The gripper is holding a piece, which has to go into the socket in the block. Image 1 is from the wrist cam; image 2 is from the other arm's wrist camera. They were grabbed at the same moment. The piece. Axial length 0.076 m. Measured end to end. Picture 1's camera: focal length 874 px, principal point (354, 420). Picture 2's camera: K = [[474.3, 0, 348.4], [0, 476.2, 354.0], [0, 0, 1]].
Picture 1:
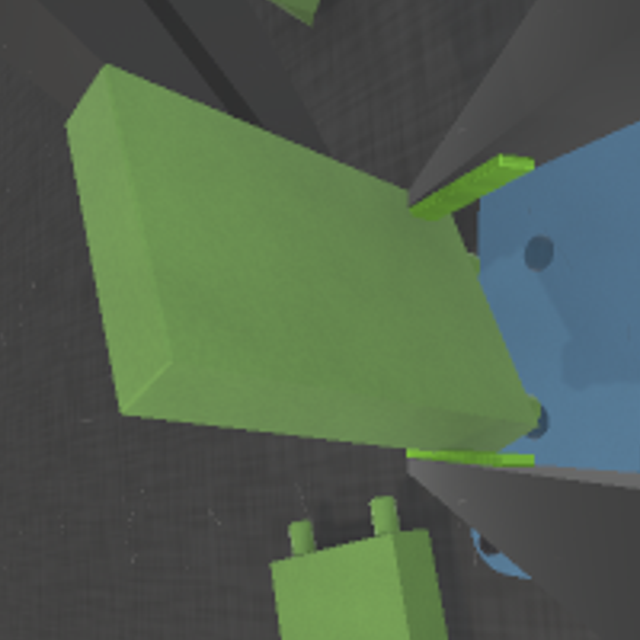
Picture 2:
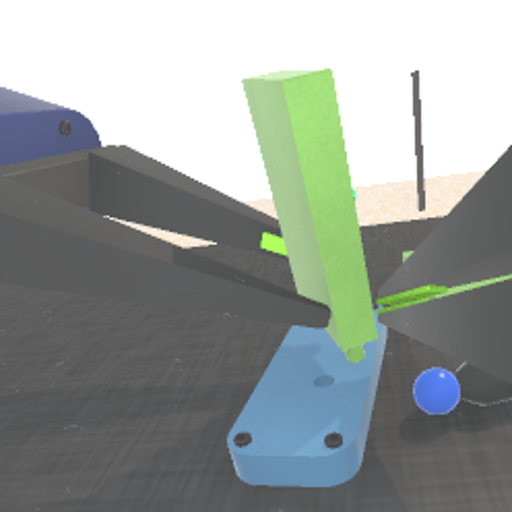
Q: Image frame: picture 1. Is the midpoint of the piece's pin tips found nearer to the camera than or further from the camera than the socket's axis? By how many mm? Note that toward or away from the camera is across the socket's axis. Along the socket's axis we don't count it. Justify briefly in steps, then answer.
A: Picture 1: tip at (498, 337), socket at (536, 337)
Picture 2: tip at (338, 336), socket at (333, 356)
Let g be the gap along the axis, d the offset away from picture 1's camera, and s the offset downward in picture 1
s ≈ 0.8 mm
In picture 1 it looks 6.5 mm out along the axis: 0.6 g + 0.8 d = 6.5
In picture 2 it looks 6.2 mm out along the axis: 0.87 g - 0.2 d + 0.44 s = 6.2
Solving: g = 7.3 mm, d = 2.6 mm
So: 2.6 mm further

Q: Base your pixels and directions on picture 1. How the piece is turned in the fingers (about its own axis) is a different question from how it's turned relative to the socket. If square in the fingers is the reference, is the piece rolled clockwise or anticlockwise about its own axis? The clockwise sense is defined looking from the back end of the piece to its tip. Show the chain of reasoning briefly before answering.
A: Across its tip, its midline runs from (487, 345) to (509, 329)
Square in the fingers, that would run from (486, 338) to (511, 336)
So it's rolled about 29° anticlockwise
So: Anticlockwise

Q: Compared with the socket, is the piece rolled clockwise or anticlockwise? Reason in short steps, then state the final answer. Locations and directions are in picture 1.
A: Across its tip, its midline runs from (487, 345) to (509, 329)
Matched to the socket, that would run from (486, 338) to (511, 336)
So it's rolled about 31° anticlockwise
So: Anticlockwise

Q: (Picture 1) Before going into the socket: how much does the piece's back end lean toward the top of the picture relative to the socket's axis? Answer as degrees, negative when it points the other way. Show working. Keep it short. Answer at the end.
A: Tip at (498, 337)
50 mm back along its center line: (283, 276)
If it were straight, that would be at (272, 310)
The difference has a component of 34.2 px toward the top of the picture
At about 7.2 px/mm, that's 34.2 / 7.2 = 4.8 mm
Its back end leans asin(4.8 / 50) = 6° that way, so its tip points toward the bottom of the picture
So: 6

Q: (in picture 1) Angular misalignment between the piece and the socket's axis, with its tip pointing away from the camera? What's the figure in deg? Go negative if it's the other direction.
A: 1

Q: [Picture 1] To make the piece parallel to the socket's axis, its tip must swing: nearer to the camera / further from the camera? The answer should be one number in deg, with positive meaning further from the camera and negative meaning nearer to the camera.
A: -1

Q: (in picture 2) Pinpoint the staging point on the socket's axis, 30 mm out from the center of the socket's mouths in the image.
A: (319, 272)

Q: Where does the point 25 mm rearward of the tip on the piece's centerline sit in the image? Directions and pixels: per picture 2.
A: (323, 267)

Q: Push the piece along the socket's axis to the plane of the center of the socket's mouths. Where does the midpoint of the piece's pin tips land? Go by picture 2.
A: (341, 355)

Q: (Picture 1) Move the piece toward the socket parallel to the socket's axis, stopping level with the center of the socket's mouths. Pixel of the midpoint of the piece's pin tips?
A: (523, 340)

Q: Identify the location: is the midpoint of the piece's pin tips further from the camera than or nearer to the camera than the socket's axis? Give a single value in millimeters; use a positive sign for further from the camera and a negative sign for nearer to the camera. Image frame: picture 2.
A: -0.3
